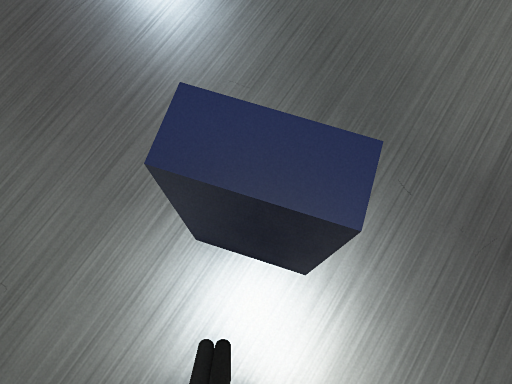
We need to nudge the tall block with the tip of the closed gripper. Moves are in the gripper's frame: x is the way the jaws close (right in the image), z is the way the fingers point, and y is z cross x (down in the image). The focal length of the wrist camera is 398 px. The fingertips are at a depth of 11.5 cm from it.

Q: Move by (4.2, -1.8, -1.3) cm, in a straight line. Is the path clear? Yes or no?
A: Yes
